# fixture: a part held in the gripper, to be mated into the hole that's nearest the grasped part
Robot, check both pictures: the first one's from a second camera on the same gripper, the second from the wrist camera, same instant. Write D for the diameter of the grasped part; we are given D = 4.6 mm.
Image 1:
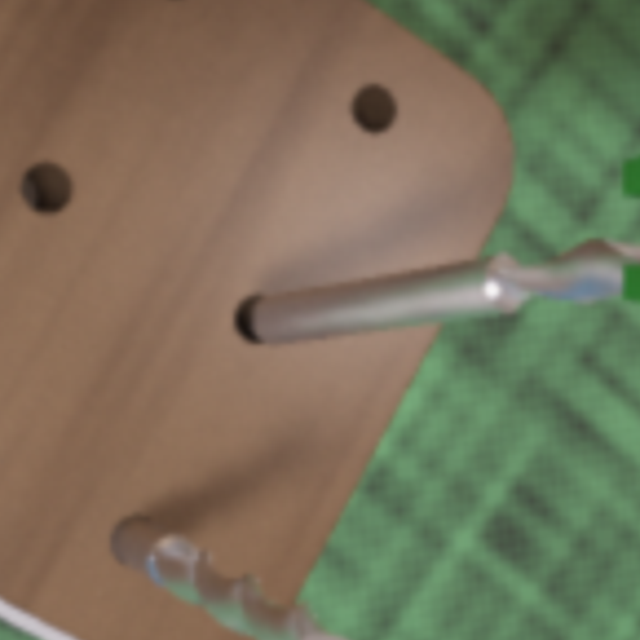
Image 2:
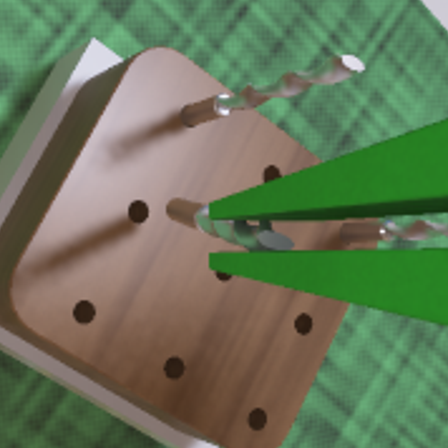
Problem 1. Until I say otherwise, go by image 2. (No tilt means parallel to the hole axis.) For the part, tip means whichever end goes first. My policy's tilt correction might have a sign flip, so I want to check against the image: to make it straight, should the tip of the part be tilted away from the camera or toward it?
The tip should be tilted toward the camera.
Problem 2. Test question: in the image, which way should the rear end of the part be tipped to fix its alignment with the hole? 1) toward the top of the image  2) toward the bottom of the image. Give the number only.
1
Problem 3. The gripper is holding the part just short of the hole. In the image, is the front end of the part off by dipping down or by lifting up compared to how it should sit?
up
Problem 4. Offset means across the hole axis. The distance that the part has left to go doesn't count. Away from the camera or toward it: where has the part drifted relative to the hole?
Away from it
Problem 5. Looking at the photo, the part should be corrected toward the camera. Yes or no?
Yes
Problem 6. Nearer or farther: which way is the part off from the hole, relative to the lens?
Farther
